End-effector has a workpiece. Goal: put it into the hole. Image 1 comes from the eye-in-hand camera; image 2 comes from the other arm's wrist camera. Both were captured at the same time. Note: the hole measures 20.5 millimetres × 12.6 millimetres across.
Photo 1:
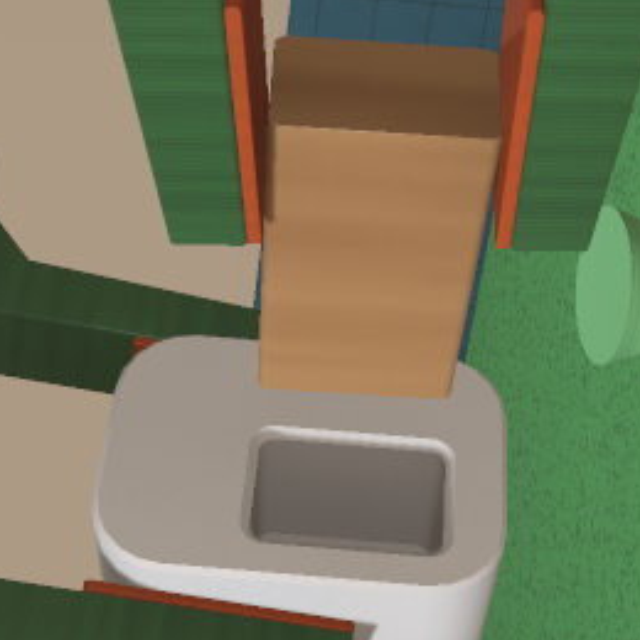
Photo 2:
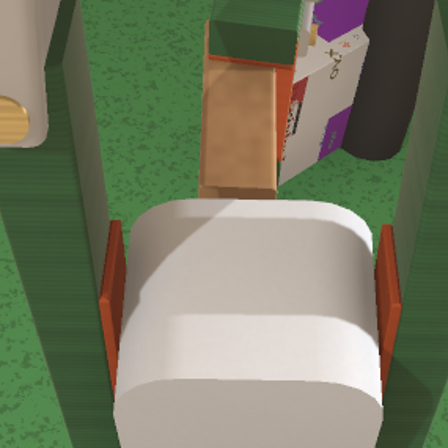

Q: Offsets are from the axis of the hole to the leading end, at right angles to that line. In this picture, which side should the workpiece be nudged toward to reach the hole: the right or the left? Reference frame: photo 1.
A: It should be nudged toward the right.
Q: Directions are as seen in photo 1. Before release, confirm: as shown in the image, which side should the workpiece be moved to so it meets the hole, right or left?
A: Right
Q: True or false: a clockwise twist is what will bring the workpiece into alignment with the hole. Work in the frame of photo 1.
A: True
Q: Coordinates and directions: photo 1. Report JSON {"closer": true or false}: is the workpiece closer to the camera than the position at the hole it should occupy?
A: {"closer": false}
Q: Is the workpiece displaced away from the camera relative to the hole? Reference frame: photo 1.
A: Yes
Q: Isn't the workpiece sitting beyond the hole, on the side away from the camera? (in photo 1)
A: Yes
